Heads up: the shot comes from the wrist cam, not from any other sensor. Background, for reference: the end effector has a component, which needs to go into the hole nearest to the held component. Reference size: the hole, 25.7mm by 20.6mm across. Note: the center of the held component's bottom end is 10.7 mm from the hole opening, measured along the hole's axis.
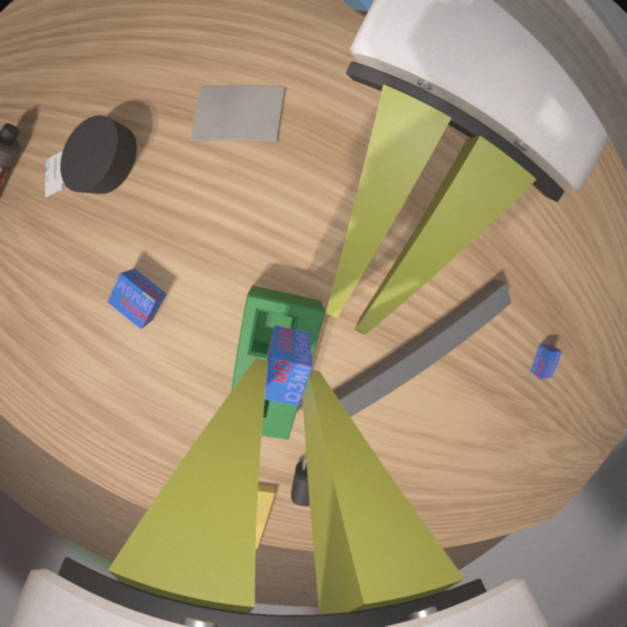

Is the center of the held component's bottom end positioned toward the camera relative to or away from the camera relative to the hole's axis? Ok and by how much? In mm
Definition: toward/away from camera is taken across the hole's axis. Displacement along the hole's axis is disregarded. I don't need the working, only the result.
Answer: away, 1 mm

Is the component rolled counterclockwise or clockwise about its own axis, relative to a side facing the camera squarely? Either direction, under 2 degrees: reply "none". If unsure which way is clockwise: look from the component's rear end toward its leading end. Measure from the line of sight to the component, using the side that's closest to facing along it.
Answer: clockwise

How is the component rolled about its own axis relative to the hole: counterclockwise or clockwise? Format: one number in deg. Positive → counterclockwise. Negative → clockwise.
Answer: -1

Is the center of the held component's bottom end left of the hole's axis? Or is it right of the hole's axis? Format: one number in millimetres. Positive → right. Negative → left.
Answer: 8

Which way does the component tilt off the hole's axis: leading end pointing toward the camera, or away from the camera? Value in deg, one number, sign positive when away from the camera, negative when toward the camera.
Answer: -6

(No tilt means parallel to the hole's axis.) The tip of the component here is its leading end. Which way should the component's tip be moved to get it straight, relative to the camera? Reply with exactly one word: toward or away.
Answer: away
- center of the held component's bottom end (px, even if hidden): (286, 347)
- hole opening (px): (272, 336)
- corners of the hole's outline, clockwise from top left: (258, 311), (295, 319), (285, 359), (250, 352)
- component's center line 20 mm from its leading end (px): (285, 369)
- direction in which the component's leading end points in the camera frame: [-0.06, -0.43, 0.90]
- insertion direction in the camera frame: [-0.09, -0.33, 0.94]
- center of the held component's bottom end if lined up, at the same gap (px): (271, 344)
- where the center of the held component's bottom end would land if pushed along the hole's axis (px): (286, 339)
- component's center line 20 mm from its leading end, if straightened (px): (287, 365)
